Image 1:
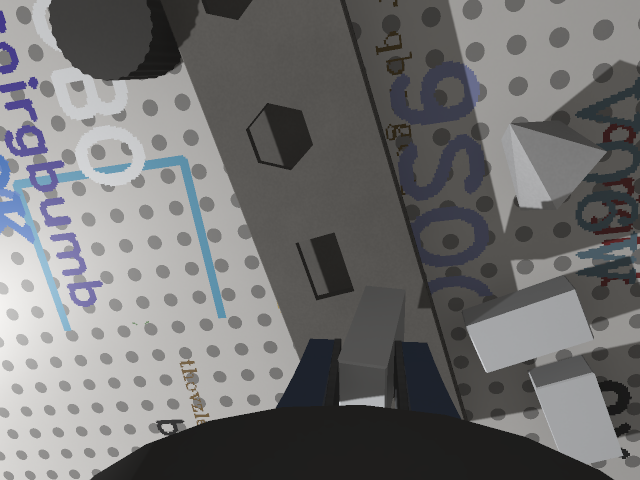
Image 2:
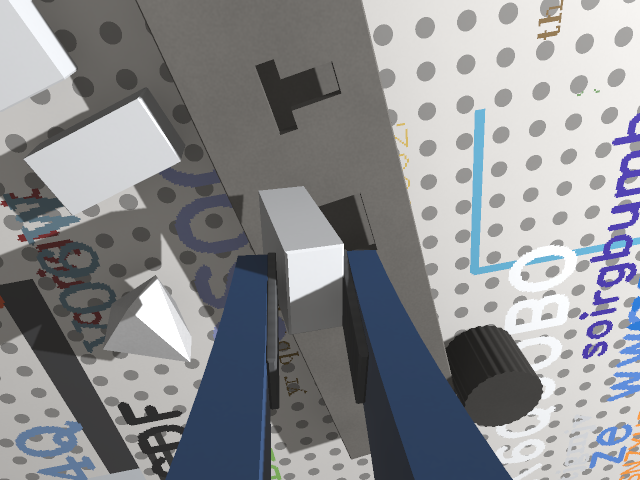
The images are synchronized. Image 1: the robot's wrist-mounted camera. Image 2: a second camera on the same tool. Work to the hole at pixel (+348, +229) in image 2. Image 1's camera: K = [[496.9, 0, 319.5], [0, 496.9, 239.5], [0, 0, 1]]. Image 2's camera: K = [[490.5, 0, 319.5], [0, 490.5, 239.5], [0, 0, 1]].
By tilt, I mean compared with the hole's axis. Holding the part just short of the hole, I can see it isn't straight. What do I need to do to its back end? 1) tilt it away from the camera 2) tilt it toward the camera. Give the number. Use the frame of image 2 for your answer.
1

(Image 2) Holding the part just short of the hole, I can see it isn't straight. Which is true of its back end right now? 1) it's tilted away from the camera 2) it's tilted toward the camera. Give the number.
2

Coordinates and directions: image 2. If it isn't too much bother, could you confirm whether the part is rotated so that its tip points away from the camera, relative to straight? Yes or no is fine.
Yes

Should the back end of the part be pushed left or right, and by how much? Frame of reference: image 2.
Left, 9°

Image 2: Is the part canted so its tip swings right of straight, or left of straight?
Left

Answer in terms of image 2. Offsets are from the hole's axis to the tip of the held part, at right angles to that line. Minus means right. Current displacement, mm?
17.1 mm

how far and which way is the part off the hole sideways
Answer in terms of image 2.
17.1 mm left

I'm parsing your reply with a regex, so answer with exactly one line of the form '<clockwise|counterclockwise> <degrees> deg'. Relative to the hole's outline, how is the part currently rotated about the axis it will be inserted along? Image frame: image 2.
clockwise 17 deg

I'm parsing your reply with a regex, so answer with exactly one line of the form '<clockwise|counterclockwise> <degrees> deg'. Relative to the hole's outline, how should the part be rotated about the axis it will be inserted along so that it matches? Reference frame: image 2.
counterclockwise 17 deg

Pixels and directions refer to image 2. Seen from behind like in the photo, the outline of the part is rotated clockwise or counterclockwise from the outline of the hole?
clockwise

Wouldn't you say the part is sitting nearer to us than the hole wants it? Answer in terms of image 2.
Yes

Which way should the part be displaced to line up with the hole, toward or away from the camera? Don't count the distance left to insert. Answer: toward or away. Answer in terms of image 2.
away
